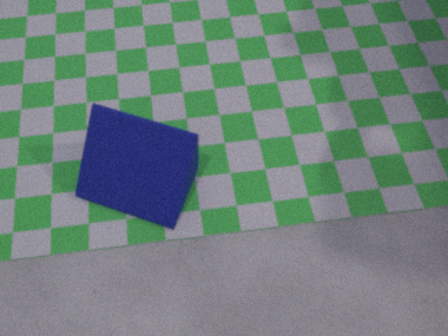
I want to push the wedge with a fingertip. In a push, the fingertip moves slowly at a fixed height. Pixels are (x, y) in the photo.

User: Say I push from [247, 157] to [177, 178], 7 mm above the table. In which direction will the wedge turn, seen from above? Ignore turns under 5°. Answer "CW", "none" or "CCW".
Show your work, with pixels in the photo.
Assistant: In the photo, it goes mostly left.
The center of mass is at [139, 163]. Projected to the push's height, it's at [140, 168].
The push's line passes below the center of mass.
Pushing left, below the center of mass, turns it clockwise.
Answer: CW
